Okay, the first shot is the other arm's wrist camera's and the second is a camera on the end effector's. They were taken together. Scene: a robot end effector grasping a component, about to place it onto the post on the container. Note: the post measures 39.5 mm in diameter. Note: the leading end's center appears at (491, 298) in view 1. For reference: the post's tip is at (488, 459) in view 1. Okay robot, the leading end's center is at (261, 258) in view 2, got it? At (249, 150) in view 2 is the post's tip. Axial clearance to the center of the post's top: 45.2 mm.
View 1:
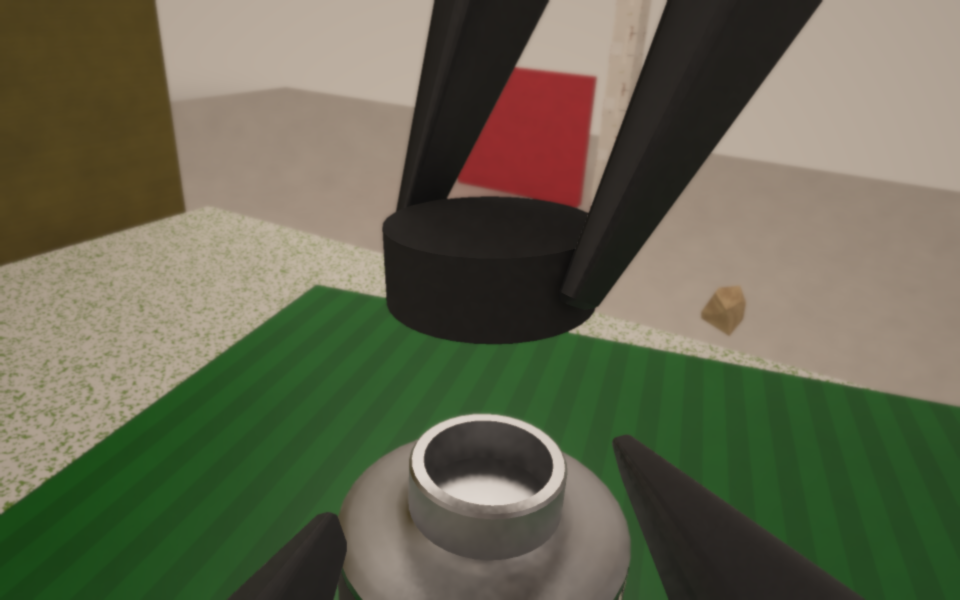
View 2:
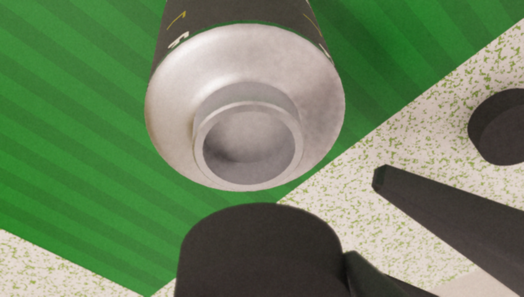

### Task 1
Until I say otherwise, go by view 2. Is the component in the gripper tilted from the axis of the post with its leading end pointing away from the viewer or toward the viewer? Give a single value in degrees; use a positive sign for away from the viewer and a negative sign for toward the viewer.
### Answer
-1
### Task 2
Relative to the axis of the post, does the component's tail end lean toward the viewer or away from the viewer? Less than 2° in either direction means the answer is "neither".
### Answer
neither
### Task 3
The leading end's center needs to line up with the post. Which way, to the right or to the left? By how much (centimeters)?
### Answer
Left, 0.06 cm
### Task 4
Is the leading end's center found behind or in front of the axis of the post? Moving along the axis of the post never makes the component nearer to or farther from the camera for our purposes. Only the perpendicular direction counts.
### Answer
Behind
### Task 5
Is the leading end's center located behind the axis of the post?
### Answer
Yes
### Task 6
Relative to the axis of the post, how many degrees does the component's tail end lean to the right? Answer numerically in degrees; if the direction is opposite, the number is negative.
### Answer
-4
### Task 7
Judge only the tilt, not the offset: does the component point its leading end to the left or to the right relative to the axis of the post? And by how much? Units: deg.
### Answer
Right, 4°
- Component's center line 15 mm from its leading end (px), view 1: (491, 231)
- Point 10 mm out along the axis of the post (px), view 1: (490, 426)
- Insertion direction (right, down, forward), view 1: [-0.05, 0.90, 0.43]
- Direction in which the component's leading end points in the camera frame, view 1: [0.00, 0.92, 0.39]
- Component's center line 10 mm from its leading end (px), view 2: (261, 289)
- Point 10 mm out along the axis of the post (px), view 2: (250, 169)
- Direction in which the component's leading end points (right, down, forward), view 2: [-0.02, -0.63, 0.78]
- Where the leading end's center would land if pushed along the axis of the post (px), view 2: (251, 156)
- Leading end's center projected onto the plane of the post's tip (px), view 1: (480, 463)
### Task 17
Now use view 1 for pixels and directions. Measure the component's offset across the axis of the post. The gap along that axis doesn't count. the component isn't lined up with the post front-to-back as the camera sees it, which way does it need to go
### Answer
back, away from the camera
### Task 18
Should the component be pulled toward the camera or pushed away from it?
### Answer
pushed
